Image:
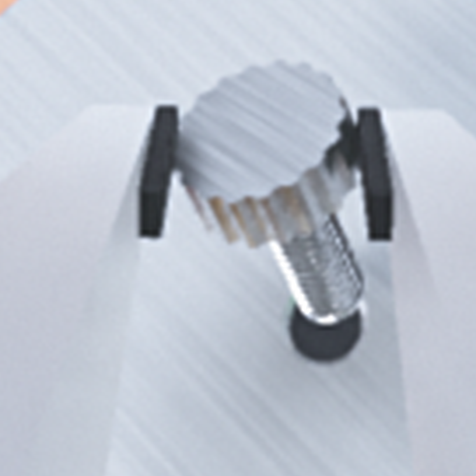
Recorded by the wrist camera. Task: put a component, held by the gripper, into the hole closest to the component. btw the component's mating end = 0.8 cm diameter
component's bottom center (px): [333, 293]
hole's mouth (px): [324, 322]
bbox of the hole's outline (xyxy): [287, 284, 362, 360]
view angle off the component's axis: 42 degrees
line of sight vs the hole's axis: 20 degrees
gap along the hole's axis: 7 mm
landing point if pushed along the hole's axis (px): [340, 316]
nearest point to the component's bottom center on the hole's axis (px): [317, 299]

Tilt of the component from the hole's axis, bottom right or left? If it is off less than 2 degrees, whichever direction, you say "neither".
right

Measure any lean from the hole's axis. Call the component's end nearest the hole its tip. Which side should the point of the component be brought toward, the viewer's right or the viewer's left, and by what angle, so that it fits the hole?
The viewer's left, 6°

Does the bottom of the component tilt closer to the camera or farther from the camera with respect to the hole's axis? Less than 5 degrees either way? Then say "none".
closer

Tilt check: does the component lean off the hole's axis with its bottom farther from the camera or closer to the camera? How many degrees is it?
21 degrees closer

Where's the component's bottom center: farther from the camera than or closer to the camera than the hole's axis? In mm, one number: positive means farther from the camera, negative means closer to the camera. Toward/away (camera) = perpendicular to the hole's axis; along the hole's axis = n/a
0

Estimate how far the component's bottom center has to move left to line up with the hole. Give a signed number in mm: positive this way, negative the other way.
2

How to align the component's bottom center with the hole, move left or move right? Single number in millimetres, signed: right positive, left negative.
-2
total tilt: 22 degrees
